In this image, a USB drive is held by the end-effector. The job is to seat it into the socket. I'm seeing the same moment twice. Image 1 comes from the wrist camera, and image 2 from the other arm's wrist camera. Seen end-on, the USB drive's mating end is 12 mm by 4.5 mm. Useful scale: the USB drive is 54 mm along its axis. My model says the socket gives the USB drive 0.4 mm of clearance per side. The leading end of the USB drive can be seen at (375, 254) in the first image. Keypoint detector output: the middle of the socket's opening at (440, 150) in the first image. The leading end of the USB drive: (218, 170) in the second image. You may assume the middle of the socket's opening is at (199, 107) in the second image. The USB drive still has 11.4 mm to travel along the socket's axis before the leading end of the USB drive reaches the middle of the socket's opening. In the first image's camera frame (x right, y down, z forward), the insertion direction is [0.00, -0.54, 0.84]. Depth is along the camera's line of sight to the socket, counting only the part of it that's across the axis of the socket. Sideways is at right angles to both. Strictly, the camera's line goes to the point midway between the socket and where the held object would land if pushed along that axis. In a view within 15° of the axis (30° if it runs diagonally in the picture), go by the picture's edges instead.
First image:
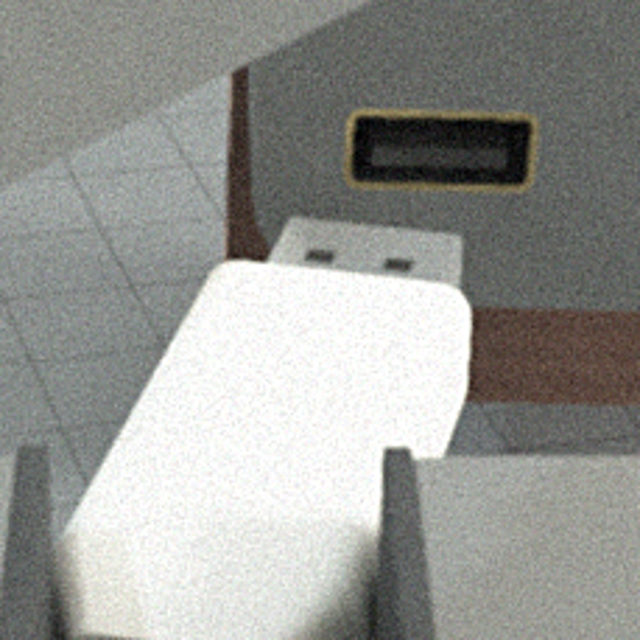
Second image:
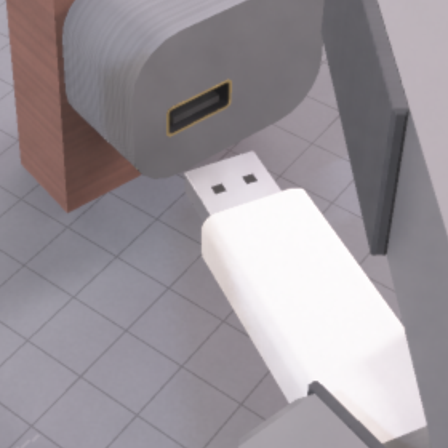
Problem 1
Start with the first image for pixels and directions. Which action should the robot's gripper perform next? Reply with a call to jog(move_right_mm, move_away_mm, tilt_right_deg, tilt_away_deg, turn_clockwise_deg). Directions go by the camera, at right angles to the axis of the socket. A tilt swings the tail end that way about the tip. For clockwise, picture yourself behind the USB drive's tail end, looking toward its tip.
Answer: jog(5.5, -1.6, 14, 3, 2)

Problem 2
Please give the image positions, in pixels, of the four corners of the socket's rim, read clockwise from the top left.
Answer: (353, 114), (533, 119), (526, 186), (349, 182)

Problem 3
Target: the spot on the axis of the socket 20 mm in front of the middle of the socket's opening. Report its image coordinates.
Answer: (461, 279)

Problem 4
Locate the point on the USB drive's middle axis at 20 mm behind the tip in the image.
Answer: (311, 391)

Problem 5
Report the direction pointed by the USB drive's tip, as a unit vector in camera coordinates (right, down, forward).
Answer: [0.25, -0.51, 0.82]

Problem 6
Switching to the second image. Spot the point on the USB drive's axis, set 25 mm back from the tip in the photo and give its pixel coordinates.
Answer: (292, 283)

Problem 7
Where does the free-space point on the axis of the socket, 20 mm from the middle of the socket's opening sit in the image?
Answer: (280, 175)

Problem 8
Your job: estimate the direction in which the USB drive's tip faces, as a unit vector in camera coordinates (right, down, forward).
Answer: [-0.36, -0.50, 0.78]

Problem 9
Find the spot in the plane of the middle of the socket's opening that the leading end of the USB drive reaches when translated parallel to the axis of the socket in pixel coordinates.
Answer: (174, 132)

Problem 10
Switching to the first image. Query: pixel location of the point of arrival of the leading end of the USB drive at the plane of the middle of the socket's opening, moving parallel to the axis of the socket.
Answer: (367, 182)

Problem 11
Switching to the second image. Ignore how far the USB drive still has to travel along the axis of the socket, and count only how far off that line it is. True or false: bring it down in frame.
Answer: False
